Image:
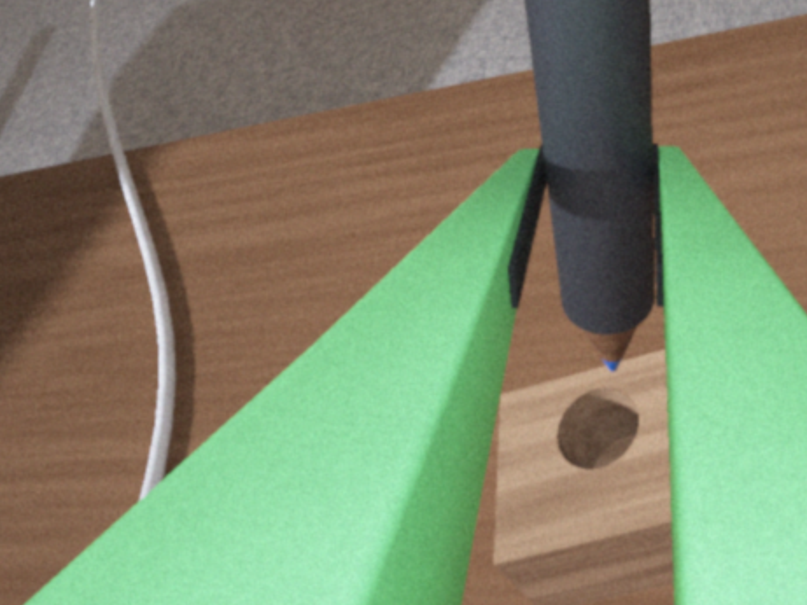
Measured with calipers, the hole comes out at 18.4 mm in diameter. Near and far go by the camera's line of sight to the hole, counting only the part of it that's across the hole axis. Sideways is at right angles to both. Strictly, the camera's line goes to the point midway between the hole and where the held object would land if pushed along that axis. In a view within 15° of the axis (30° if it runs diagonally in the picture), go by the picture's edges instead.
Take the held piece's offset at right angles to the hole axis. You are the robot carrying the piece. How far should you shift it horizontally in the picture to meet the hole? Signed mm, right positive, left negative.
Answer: -9.0 mm
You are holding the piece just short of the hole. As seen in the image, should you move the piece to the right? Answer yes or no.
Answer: No
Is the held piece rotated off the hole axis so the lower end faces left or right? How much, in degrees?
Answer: left, 16°
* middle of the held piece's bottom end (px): (613, 368)
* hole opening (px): (597, 426)
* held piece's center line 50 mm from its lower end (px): (600, 183)
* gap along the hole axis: 16.6 mm
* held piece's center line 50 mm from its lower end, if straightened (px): (509, 200)
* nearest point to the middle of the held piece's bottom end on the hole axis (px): (568, 384)
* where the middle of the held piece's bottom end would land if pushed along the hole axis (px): (639, 411)
